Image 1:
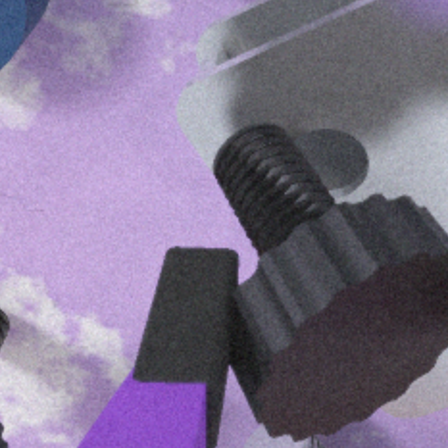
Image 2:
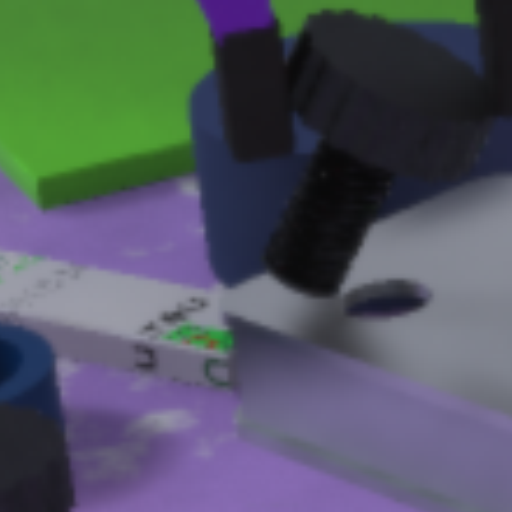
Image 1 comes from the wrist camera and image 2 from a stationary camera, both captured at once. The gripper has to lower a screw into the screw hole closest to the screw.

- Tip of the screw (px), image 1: (250, 153)
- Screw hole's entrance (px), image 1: (326, 165)
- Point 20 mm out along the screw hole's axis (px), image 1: (322, 261)
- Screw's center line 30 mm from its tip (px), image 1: (355, 319)
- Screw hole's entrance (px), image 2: (385, 299)
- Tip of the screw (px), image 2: (299, 275)
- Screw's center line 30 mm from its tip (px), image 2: (390, 91)
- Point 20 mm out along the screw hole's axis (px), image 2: (369, 164)
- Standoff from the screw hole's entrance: 3.9 mm
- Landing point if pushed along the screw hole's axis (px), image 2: (302, 301)
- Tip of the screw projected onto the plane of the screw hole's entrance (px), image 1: (253, 137)
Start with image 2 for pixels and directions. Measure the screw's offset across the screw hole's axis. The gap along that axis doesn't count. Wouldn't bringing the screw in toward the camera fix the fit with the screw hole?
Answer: Yes
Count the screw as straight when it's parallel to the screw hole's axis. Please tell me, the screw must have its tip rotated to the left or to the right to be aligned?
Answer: To the right.
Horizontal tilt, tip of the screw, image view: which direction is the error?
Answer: Left
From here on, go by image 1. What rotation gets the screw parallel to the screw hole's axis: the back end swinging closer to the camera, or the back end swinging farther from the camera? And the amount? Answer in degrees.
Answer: Closer, 7.0 degrees
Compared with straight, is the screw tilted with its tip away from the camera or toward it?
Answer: It's tilted with its tip toward the camera.
